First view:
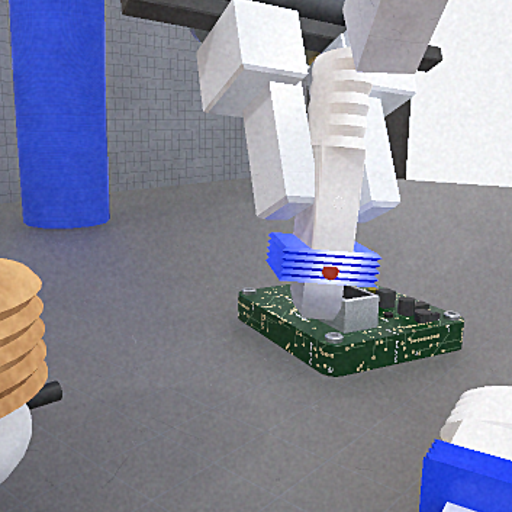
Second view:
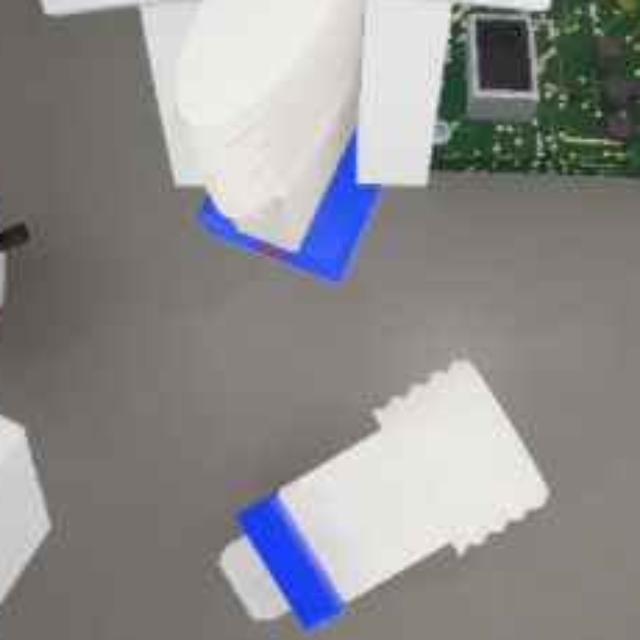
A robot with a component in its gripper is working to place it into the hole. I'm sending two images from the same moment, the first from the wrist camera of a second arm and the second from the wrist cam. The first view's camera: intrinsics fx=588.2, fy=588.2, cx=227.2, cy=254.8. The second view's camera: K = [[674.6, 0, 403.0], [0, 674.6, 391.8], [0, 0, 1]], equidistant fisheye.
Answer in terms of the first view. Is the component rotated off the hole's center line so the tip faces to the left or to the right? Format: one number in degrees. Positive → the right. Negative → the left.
-5
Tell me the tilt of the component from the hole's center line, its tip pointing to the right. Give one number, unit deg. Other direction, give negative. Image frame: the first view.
-5
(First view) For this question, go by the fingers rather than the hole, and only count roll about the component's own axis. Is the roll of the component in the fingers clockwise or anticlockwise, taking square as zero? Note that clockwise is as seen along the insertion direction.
clockwise
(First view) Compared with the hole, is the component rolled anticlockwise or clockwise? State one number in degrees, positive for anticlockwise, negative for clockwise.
-22
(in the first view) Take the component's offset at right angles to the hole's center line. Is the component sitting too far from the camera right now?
No
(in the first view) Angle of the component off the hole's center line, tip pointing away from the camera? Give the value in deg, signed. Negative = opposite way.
-4
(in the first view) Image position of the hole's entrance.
(343, 290)
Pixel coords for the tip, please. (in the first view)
(312, 311)
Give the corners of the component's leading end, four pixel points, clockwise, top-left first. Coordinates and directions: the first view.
(293, 303), (321, 305), (333, 320), (303, 317)
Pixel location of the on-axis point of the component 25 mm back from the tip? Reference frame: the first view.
(322, 230)
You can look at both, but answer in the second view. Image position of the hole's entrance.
(503, 53)
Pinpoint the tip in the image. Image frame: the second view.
(305, 207)
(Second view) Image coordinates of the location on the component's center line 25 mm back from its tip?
(298, 160)
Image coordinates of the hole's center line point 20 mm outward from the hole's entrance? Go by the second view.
(514, 7)
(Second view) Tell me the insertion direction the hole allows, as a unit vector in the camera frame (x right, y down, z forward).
[0.01, 0.06, 1.00]
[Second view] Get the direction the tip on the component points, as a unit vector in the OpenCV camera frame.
[-0.09, 0.07, 0.99]
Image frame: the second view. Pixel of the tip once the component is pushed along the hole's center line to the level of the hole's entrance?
(313, 222)
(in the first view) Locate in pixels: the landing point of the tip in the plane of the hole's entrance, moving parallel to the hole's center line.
(311, 344)
